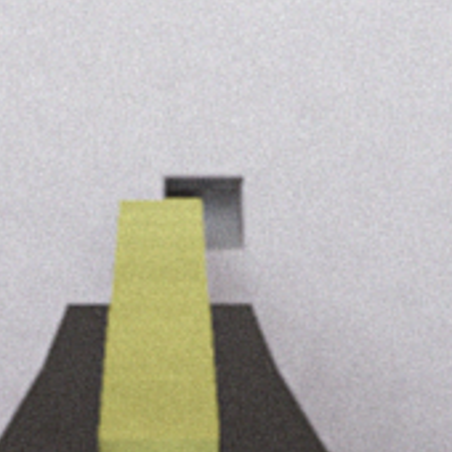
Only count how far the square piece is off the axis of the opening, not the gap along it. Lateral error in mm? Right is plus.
-4.6 mm
